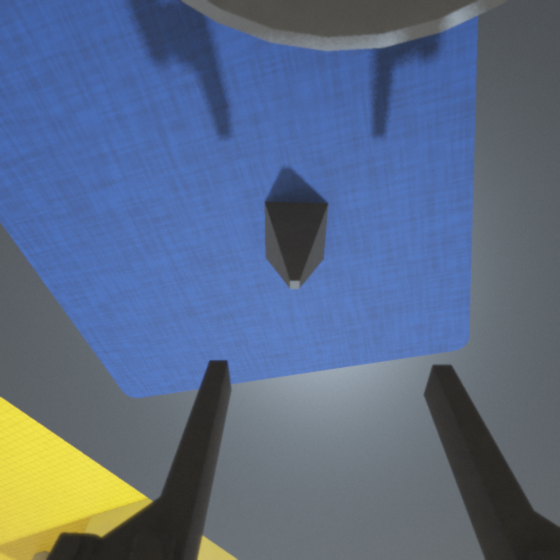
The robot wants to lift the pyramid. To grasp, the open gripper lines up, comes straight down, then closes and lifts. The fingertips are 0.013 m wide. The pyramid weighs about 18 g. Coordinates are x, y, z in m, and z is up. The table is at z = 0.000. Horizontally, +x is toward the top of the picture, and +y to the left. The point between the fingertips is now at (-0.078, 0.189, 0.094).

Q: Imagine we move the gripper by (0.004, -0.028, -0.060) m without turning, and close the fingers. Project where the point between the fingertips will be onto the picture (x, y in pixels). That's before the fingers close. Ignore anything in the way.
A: (383, 269)

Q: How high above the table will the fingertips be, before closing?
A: 0.034 m

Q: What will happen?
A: A finger hits the pyramid on the way in.
